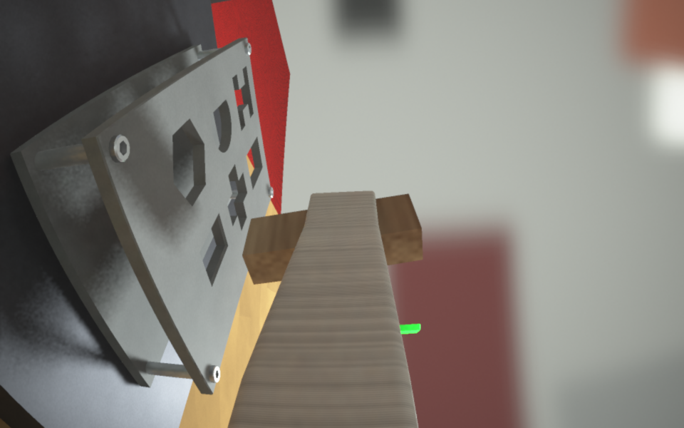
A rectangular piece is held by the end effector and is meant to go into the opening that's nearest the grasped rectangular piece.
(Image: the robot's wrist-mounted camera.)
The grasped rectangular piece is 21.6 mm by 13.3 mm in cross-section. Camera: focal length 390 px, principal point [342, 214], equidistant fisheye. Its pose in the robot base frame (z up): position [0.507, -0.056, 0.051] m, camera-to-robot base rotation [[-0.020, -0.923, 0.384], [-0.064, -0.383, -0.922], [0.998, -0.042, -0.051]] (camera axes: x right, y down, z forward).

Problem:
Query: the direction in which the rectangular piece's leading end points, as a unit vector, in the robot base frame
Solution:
[-0.11, -0.03, -0.99]
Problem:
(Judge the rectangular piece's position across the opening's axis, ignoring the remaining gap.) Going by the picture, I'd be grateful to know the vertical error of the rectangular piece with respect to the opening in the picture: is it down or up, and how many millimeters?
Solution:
Down, 1.0 mm
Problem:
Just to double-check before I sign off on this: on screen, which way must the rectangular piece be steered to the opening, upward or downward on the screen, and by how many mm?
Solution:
Upward, 1.0 mm
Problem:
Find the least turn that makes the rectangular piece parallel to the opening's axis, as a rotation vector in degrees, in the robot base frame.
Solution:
[2, -6, 0]
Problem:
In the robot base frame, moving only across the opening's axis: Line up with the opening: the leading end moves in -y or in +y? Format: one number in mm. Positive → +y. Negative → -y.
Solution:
+0.7
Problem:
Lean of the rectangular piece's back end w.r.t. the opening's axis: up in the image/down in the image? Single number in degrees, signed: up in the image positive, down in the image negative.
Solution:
+7
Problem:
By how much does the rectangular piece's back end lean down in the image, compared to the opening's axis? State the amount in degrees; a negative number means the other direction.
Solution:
-7
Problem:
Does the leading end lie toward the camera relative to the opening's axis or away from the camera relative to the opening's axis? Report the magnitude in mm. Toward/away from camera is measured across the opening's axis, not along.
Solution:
away, 0.4 mm
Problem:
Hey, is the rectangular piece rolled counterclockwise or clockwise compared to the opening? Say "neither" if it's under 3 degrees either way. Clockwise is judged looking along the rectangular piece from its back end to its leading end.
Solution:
neither
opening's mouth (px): [215, 248]
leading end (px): [252, 250]
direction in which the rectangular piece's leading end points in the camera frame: [-0.99, 0.16, 0.04]
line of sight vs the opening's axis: 68 degrees
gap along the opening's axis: 14.2 mm
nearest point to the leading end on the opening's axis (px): [251, 247]
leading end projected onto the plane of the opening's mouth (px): [215, 251]
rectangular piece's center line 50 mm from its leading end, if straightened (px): [392, 245]
